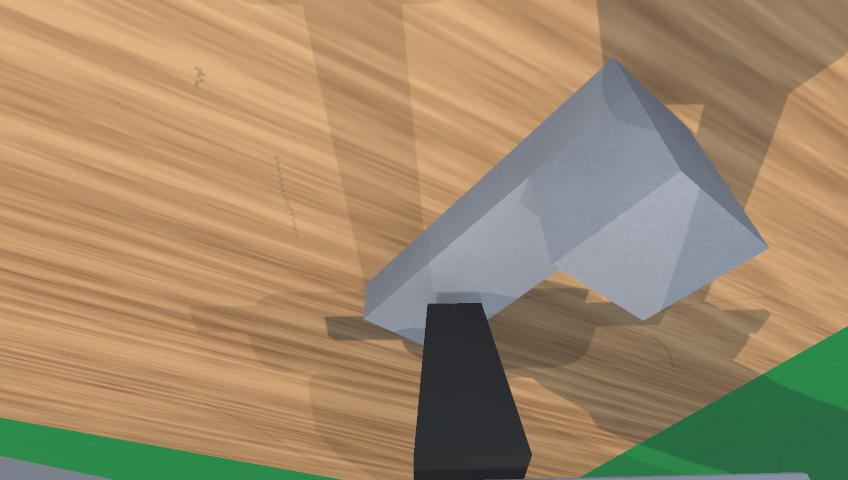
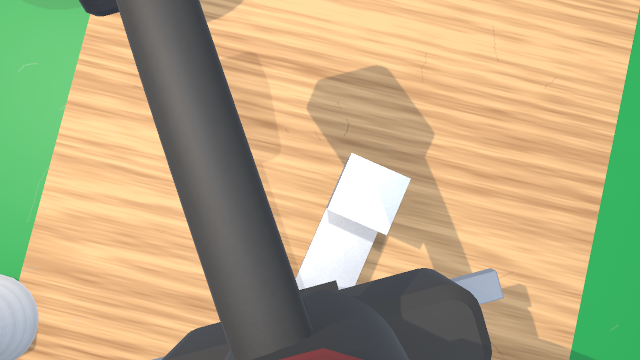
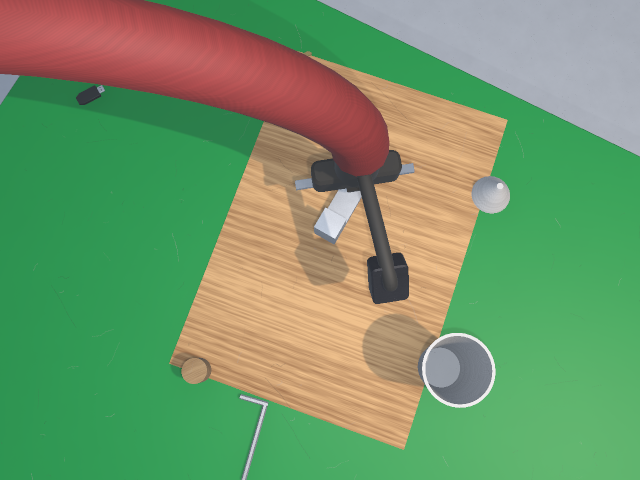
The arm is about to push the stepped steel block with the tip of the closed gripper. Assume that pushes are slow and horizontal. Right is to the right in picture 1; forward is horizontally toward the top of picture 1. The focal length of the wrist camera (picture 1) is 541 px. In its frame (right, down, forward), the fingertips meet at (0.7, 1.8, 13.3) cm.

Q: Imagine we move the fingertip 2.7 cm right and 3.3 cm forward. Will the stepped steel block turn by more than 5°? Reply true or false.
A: false

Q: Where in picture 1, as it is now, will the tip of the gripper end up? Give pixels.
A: (589, 211)

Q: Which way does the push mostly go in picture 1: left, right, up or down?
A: right

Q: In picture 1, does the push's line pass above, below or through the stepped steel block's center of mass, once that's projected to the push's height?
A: Through it

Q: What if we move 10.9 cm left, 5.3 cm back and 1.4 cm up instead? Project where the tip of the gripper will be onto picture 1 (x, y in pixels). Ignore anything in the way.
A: (75, 471)

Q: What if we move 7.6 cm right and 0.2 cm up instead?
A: (764, 314)
